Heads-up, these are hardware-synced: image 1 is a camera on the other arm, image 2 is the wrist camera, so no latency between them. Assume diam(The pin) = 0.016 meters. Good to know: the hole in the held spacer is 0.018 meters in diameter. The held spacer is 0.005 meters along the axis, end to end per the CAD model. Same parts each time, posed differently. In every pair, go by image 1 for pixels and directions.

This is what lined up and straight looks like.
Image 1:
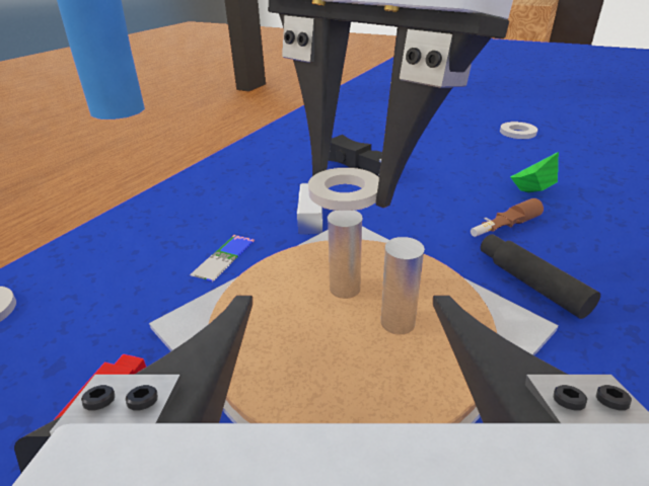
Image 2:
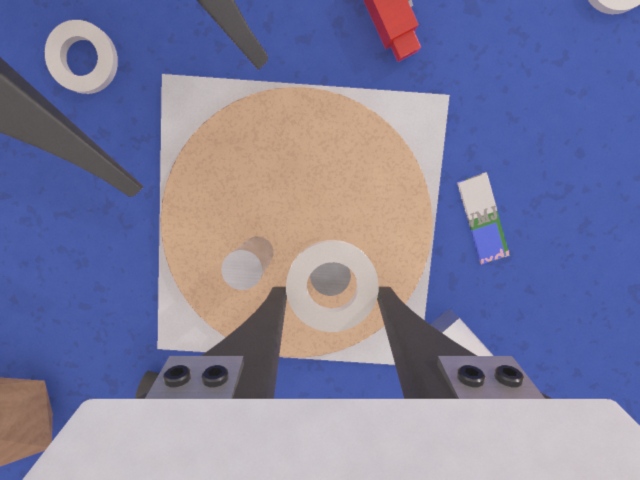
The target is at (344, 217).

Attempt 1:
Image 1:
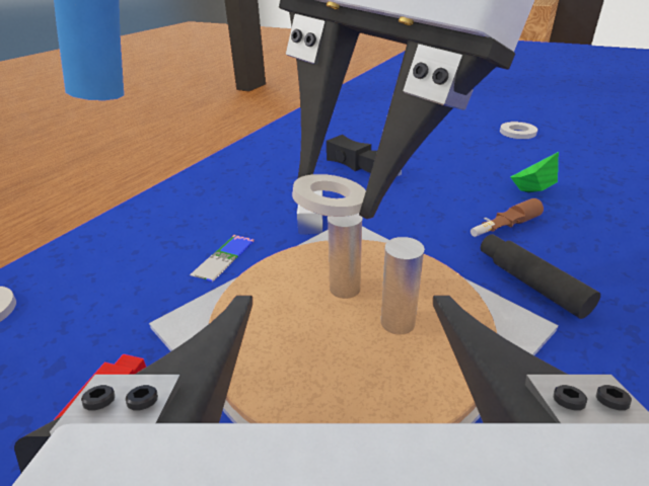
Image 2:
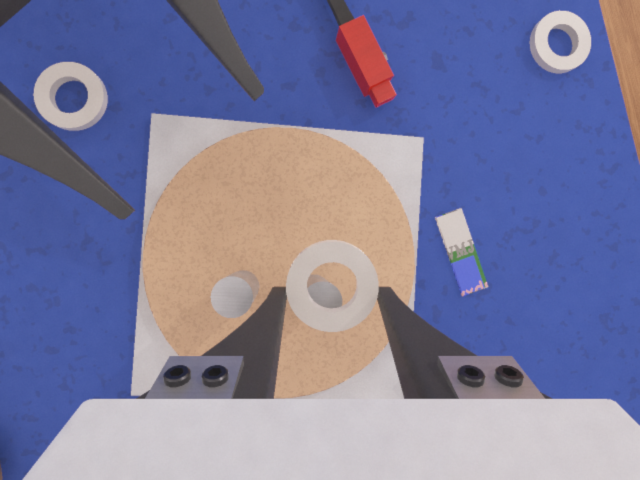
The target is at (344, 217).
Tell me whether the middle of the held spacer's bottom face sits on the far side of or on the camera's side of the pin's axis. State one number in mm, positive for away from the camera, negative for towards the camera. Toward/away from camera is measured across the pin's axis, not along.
-4

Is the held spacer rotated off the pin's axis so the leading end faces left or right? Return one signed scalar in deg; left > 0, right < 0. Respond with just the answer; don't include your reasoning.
+10

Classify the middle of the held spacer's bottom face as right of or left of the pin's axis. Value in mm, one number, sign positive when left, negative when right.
+7
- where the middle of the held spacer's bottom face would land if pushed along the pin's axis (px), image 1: (329, 222)
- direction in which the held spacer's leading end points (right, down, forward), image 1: [-0.14, 0.85, 0.51]

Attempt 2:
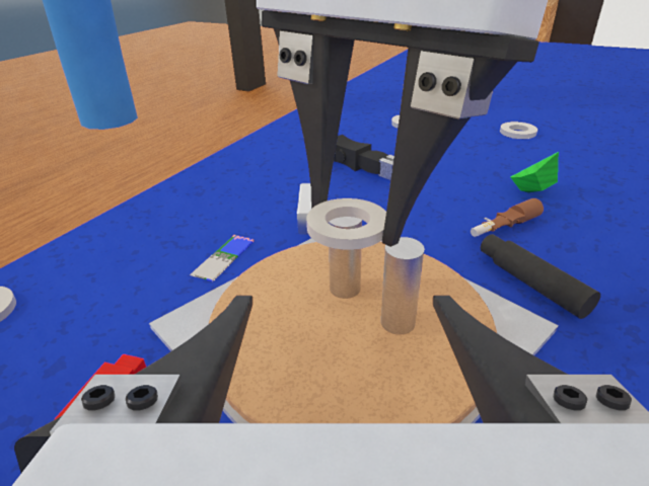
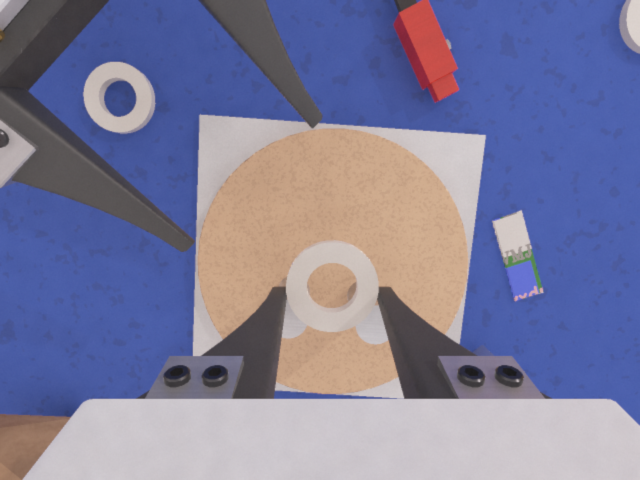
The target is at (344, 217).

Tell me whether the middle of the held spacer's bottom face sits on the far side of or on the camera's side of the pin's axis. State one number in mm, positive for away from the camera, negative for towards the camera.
-26

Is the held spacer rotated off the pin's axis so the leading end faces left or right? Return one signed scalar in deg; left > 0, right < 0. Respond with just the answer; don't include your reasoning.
+1

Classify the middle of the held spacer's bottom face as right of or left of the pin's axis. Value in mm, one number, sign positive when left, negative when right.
-1
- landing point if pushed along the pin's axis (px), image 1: (347, 250)
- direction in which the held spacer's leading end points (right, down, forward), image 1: [0.01, 0.84, 0.54]
